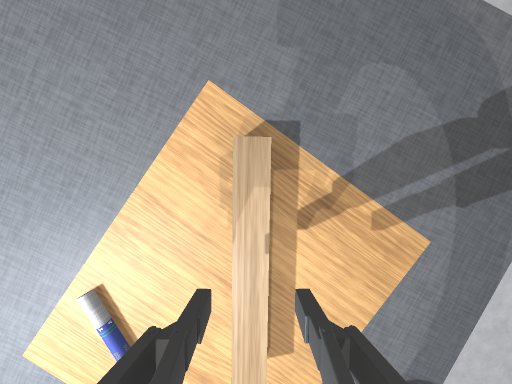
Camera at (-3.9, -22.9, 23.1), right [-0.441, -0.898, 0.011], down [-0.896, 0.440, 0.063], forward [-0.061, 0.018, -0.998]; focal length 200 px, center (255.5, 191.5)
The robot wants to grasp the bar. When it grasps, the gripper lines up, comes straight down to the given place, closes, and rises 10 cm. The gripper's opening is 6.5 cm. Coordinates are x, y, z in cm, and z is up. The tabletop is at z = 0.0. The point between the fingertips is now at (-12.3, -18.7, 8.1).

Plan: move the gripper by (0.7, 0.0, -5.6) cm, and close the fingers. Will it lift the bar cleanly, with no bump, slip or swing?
Yes.
